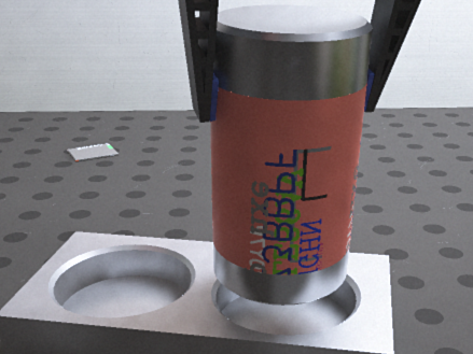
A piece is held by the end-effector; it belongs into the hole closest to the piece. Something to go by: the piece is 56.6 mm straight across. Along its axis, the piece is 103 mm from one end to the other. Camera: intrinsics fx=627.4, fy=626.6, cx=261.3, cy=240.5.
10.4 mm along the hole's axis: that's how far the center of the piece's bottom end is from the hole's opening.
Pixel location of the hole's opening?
(285, 291)
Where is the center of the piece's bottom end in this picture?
(279, 269)
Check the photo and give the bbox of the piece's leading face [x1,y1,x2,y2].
[218, 239, 341, 305]
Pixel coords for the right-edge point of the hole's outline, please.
(356, 293)
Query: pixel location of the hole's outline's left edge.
(216, 289)
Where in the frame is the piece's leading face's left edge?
(218, 266)
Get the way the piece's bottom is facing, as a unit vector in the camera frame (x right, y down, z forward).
[-0.02, 0.87, 0.50]
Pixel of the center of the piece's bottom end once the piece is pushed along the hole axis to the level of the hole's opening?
(279, 290)
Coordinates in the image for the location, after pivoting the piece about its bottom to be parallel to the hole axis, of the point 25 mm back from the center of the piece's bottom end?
(280, 216)
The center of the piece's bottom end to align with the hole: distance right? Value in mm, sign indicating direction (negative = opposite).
2.8
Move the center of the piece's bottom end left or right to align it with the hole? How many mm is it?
2.8 mm right
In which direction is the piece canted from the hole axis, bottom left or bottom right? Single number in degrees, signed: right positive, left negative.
-1
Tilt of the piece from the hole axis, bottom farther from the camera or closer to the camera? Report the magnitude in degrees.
3° farther
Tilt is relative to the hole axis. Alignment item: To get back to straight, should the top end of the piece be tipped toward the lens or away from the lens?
The top end should be tipped 3° away from the lens.
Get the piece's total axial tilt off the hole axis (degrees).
3
